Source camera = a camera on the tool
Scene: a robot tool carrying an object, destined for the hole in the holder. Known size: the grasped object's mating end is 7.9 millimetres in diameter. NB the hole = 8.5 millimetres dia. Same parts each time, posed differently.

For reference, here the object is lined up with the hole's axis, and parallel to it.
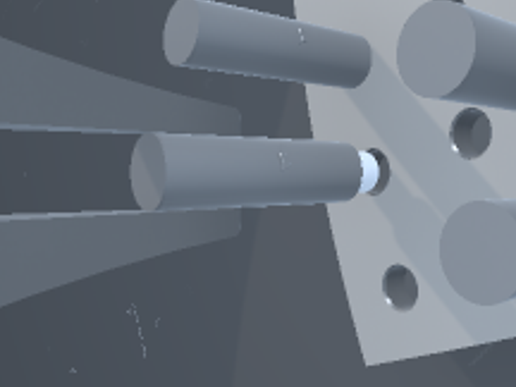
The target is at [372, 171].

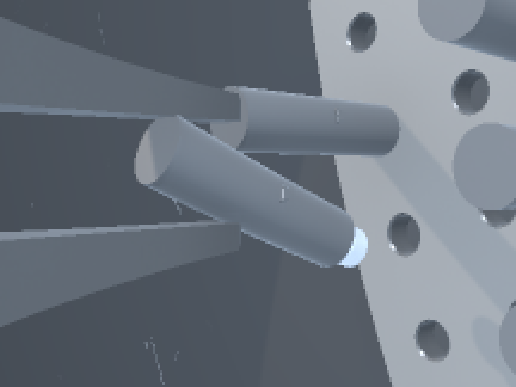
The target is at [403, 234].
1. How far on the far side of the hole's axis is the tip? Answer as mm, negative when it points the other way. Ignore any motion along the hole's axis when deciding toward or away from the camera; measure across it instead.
-0.2
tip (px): [352, 248]
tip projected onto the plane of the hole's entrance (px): [405, 240]
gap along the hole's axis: 17.1 mm

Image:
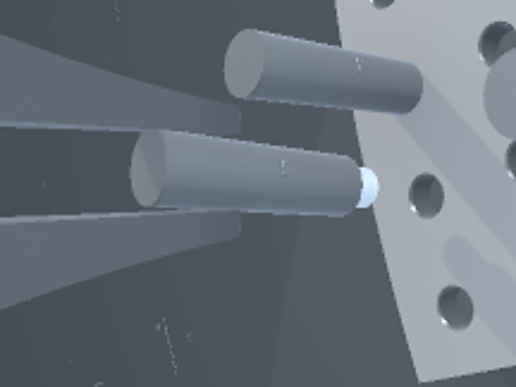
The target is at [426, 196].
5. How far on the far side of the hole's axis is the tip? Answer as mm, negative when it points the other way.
6.3
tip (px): [364, 187]
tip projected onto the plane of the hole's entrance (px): [402, 186]
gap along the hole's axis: 11.9 mm

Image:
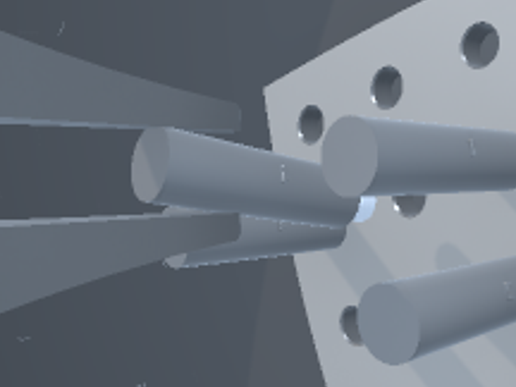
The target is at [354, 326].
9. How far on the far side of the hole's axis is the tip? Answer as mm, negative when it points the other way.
-19.5
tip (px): [361, 202]
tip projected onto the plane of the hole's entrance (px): [397, 200]
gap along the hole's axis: 11.2 mm

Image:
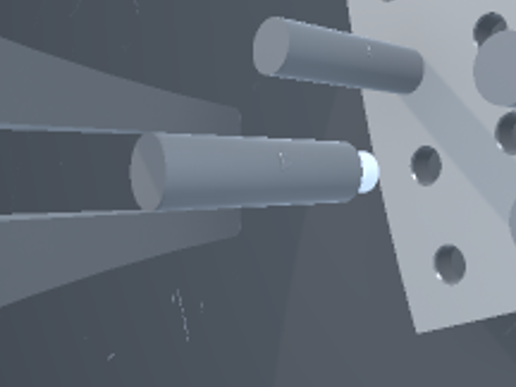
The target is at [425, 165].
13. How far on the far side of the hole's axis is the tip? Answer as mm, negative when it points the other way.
-5.8
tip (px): [364, 171]
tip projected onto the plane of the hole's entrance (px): [445, 171]
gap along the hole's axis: 27.5 mm

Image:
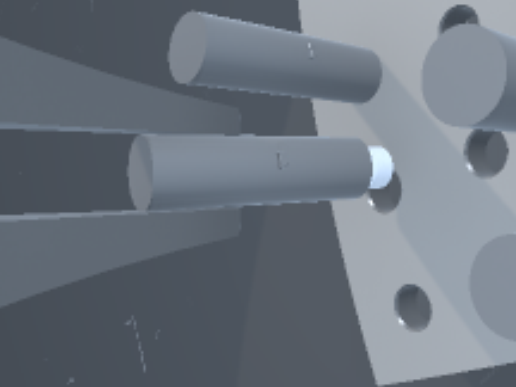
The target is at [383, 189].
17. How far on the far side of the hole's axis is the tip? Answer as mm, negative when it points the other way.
-0.8
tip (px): [380, 167]
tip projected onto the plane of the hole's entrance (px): [386, 167]
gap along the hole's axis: 1.9 mm

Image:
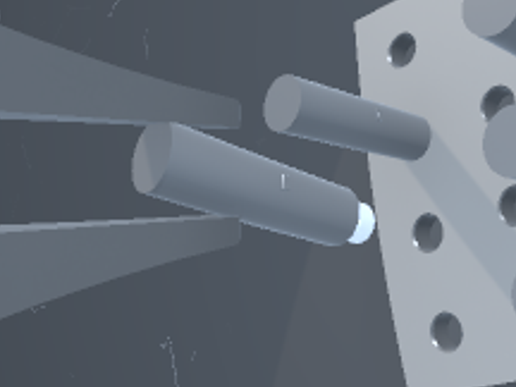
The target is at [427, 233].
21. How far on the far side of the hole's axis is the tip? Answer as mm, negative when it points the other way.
-5.6
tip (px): [360, 223]
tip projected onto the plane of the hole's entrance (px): [446, 231]
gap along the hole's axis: 29.7 mm

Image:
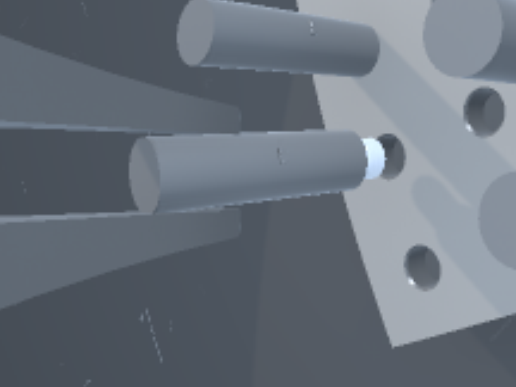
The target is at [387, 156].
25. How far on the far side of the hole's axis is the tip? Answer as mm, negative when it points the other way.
-1.5
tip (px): [371, 158]
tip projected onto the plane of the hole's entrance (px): [393, 156]
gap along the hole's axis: 6.8 mm
